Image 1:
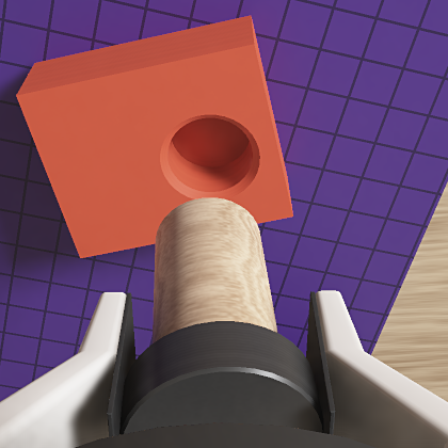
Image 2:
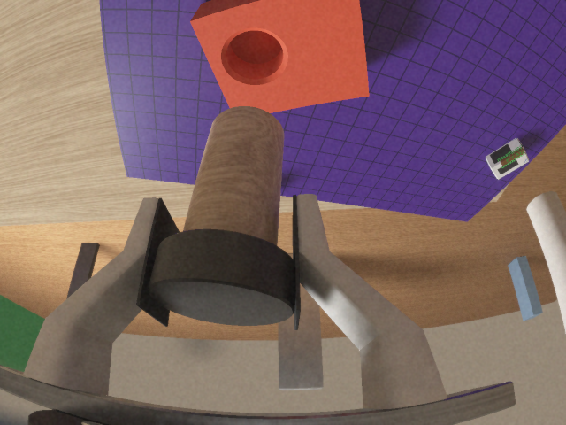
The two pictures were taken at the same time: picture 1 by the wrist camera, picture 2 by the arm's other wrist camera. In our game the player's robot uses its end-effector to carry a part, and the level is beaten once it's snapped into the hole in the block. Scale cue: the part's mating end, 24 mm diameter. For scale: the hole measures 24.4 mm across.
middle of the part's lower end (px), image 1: (208, 242)
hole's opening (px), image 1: (210, 159)
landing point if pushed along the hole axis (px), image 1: (210, 146)
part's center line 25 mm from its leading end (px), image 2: (236, 197)
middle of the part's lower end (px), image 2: (247, 135)
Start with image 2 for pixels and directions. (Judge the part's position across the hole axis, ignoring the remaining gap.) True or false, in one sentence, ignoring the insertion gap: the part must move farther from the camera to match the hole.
False, it must not move farther from the camera.
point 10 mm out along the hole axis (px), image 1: (209, 177)
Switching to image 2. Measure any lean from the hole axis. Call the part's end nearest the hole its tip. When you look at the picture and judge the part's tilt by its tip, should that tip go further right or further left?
The tip should go further left.
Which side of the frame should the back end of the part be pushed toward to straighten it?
Right
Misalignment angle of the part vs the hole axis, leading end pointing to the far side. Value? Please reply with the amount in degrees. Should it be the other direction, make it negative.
-1
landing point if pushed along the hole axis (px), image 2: (254, 66)
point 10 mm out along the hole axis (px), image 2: (252, 69)
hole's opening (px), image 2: (254, 57)
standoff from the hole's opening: 45.3 mm
